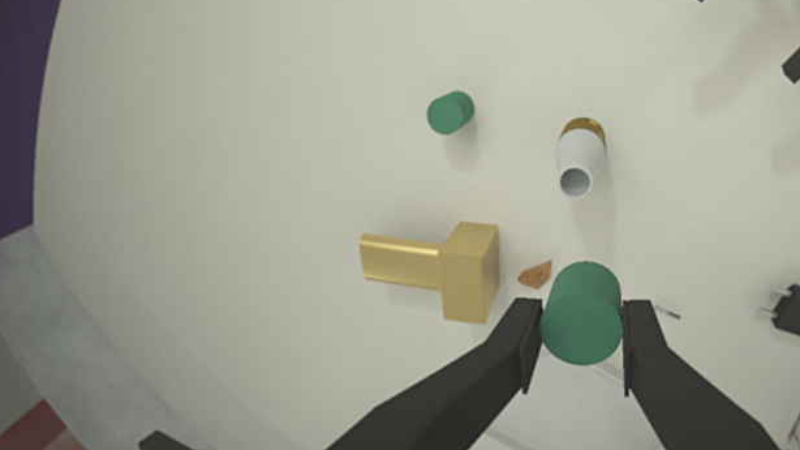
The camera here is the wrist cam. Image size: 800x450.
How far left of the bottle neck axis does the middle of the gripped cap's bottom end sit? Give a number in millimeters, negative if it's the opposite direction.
-9
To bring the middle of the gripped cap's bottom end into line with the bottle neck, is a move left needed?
yes
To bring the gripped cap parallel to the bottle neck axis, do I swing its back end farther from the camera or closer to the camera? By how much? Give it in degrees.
9.1 degrees farther
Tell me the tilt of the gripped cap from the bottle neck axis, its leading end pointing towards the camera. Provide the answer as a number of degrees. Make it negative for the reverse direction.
-9.1
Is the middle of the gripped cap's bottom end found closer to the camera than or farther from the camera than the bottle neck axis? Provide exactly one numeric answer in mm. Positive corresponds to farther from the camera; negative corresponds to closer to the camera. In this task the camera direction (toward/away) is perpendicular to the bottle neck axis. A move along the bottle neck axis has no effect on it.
14
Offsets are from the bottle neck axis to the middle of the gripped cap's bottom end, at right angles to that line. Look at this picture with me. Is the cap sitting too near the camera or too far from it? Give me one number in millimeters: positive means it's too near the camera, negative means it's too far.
-14 mm
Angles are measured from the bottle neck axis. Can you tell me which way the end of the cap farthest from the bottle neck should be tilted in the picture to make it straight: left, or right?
Right
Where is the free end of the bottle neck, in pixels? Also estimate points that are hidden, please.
[574, 182]
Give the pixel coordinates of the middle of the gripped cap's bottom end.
[586, 292]
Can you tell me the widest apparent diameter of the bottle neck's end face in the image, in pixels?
37
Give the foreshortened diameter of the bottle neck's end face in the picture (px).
35
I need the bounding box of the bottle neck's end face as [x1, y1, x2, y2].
[556, 164, 593, 199]
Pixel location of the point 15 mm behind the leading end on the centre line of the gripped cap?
[583, 311]
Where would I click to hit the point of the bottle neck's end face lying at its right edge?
[593, 184]
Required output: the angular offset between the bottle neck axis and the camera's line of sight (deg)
18.6
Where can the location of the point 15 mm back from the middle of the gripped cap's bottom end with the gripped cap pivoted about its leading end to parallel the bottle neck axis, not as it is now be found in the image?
[584, 319]
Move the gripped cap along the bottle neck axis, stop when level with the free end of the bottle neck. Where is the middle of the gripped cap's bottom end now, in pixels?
[591, 214]
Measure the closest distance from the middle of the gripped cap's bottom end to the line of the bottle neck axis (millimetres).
17
